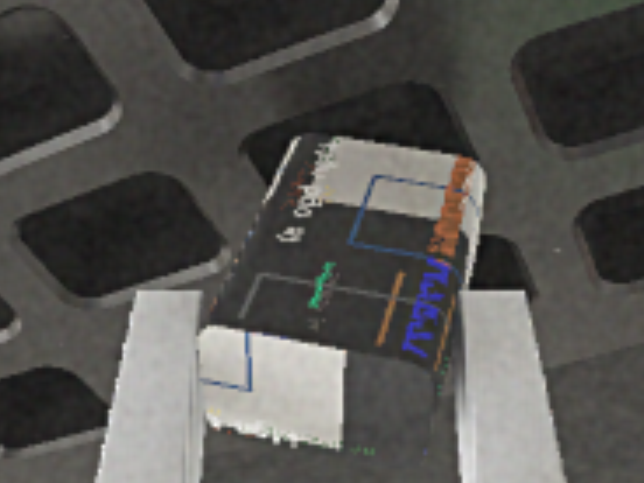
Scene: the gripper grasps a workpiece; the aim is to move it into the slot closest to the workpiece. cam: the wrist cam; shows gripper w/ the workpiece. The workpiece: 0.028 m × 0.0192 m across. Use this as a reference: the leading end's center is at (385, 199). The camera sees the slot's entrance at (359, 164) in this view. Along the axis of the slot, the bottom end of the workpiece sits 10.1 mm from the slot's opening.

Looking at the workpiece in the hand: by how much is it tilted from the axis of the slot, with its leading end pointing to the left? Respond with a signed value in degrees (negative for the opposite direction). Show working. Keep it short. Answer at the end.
Leading end at (385, 199)
30 mm back along its center line: (334, 340)
If it were straight, that would be at (393, 363)
The difference has a component of 57.9 px to the left
At about 7.97 px/mm, that's 57.9 / 7.97 = 7.3 mm
Its back end leans asin(7.3 / 30) = 14° that way, so its leading end points to the right
So: -14
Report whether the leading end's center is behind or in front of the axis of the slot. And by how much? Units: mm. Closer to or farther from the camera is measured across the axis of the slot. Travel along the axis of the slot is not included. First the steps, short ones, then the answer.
Leading end at (385, 199), slot at (359, 164)
Gap along the axis ≈ 10.1 mm
Pushed straight in, it lands at (382, 152)
Its miss has a component of 10.4 px toward the viewer
Scale that way ≈ 4.92 px/mm
Offset = 10.4 / 4.92 = 2.1 mm
So: In front, 2.1 mm
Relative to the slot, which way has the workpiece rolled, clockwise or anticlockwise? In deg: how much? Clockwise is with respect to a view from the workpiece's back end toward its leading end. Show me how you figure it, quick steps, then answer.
Across its leading end, its midline runs from (291, 183) to (480, 215)
Matched to the slot, that would run from (299, 215) to (476, 182)
So it's rolled about 24° clockwise
So: Clockwise, 24°
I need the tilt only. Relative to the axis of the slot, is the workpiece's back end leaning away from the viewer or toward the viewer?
Toward
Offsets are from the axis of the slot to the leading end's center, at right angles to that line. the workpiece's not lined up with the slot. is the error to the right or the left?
to the right
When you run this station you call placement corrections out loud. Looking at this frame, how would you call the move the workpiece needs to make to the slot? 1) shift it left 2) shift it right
1
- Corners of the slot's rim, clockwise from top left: (235, 145), (430, 78), (480, 183), (298, 240)
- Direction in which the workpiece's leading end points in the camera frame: [0.24, -0.67, 0.70]
